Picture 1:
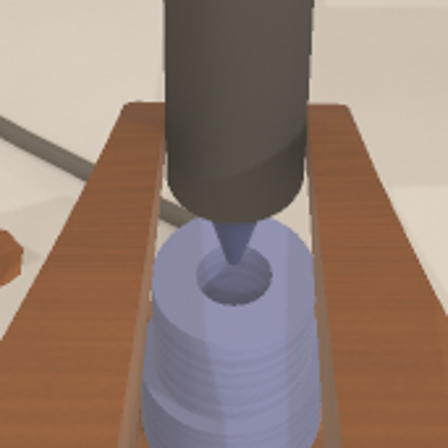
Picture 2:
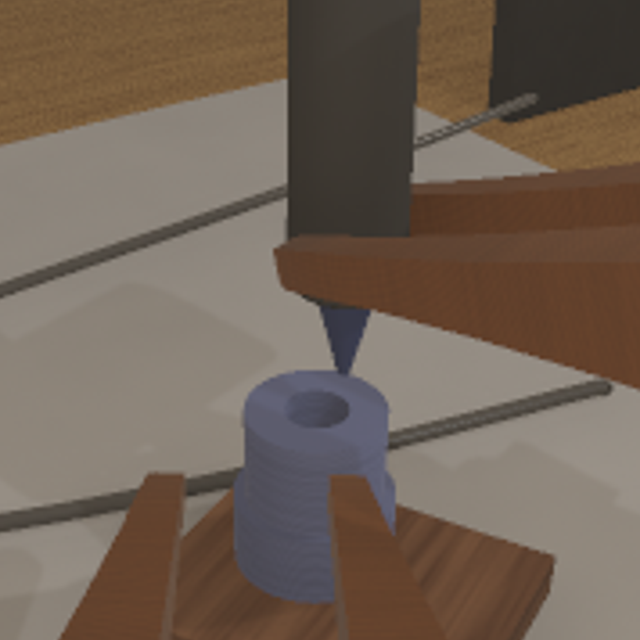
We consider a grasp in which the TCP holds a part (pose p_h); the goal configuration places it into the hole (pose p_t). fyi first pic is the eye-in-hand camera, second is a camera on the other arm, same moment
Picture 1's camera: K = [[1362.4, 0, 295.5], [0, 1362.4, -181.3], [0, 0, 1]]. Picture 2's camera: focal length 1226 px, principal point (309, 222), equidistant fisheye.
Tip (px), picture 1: (233, 259)
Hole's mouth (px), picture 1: (234, 274)
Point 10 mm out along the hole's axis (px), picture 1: (235, 225)
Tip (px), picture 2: (343, 372)
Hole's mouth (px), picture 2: (316, 409)
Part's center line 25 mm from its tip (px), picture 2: (348, 226)
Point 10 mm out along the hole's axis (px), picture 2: (317, 356)
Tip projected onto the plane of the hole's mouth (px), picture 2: (341, 421)
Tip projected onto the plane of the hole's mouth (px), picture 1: (232, 305)
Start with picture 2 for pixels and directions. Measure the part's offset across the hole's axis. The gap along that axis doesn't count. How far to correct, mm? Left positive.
4.1 mm
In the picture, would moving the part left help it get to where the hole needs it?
Yes
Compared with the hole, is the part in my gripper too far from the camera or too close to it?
It's too close to the camera.
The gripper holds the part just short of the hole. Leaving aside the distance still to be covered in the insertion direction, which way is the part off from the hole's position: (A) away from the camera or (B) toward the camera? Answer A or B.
B
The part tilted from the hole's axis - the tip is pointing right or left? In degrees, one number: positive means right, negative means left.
0
